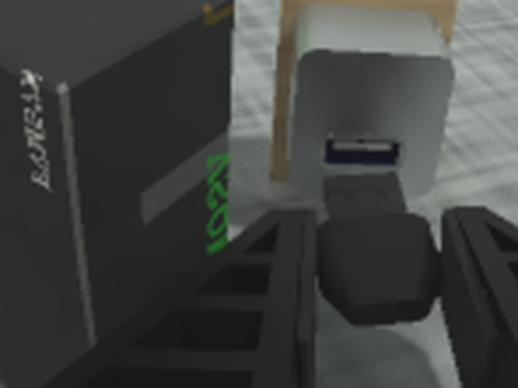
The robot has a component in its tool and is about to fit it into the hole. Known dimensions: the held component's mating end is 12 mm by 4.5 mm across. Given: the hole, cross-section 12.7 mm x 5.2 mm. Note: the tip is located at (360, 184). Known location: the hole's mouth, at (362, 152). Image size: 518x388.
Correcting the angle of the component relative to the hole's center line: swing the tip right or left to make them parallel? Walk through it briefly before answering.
Tip at (360, 184)
20 mm back along its center line: (379, 267)
If it were straight, that would be at (370, 267)
The difference has a component of 8.4 px right
At about 6.92 px/mm, that's 8.4 / 6.92 = 1.2 mm
Its tail end leans asin(1.2 / 20) = 3° that way, so its tip points left
So: right
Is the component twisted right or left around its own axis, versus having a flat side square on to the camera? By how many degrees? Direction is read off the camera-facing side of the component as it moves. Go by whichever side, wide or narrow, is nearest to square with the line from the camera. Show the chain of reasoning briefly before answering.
Across its tip, its midline runs from (323, 186) to (396, 181)
Square to the camera, that would run from (324, 192) to (395, 175)
So it's rolled about 11° right
So: 11 degrees right
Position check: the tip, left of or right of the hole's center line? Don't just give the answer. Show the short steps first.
Tip at (360, 184), hole at (362, 152)
Gap along the axis ≈ 8.2 mm
Pushed straight in, it lands at (356, 154)
Its miss has a component of 6.0 px left
Scale that way ≈ 5.85 px/mm
Offset = 6.0 / 5.85 = 1.0 mm
So: left
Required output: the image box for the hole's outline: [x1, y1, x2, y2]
[323, 138, 400, 166]
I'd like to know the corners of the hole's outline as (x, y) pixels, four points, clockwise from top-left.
(326, 138), (400, 142), (396, 166), (323, 163)
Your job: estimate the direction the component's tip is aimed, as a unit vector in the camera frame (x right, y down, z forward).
[-0.11, -0.53, 0.84]
